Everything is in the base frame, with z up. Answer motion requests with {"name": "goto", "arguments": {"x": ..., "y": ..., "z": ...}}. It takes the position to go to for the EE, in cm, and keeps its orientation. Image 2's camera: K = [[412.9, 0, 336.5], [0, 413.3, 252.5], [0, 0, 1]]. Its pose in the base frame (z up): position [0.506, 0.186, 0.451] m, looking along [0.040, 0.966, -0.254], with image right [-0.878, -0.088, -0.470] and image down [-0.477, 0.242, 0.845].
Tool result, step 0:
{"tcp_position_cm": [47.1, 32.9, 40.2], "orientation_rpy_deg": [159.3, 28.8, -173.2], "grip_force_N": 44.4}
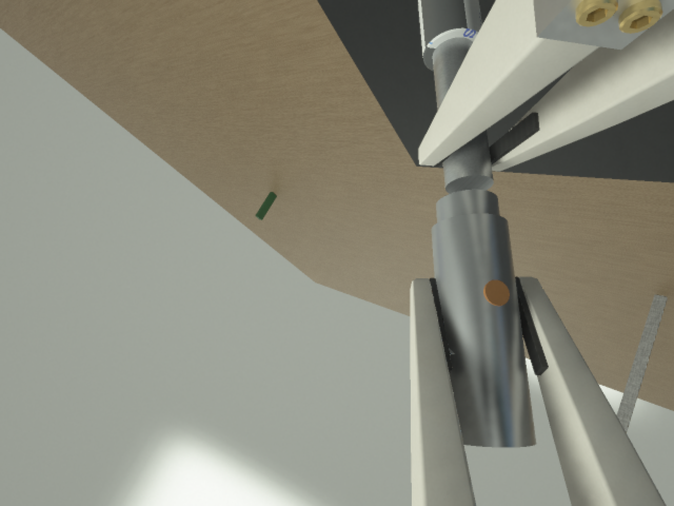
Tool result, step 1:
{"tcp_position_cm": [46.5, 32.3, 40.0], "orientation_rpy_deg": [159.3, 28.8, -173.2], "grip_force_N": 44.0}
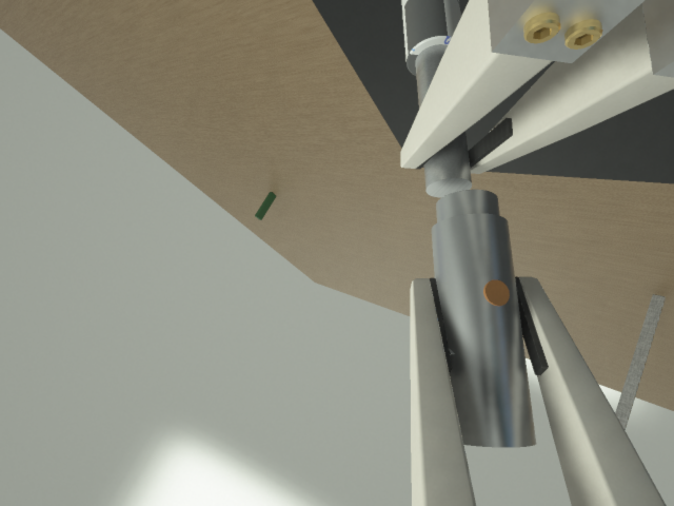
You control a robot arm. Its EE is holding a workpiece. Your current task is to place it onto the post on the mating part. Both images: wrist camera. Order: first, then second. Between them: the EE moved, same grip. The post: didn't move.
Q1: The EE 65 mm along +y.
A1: {"name": "goto", "arguments": {"x": 46.5, "y": 38.8, "z": 40.0}}
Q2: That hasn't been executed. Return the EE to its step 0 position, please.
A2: {"name": "goto", "arguments": {"x": 47.1, "y": 32.9, "z": 40.2}}
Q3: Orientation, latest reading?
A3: [159.3, 28.8, -173.2]
